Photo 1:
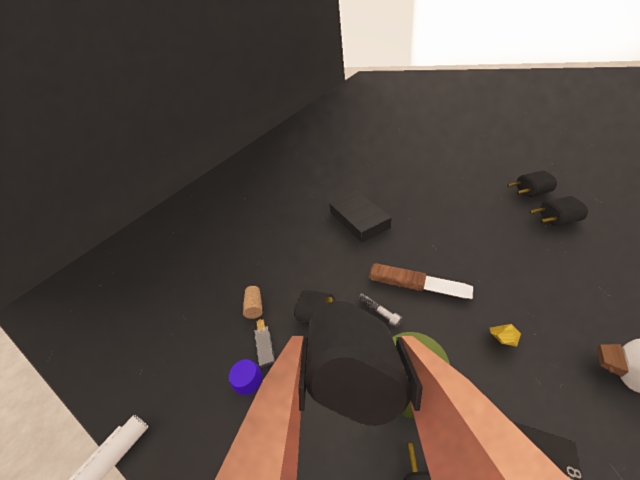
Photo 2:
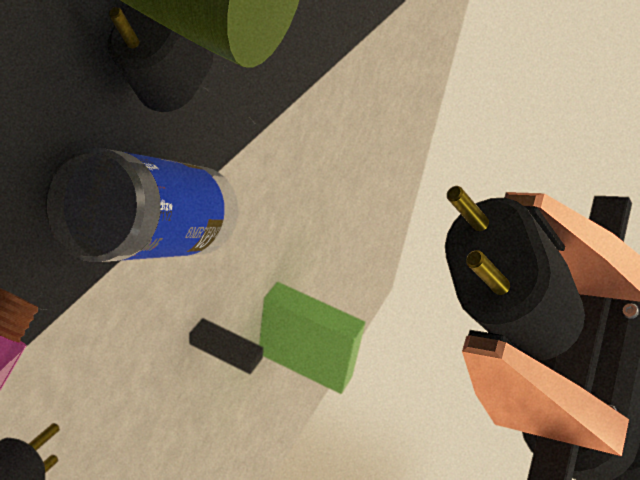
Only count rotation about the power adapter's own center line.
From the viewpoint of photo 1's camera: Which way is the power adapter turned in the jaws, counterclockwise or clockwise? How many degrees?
31 degrees clockwise
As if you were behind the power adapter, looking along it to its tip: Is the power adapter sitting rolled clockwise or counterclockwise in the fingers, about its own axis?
clockwise
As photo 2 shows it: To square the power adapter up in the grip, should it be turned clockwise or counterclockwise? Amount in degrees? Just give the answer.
31 degrees clockwise
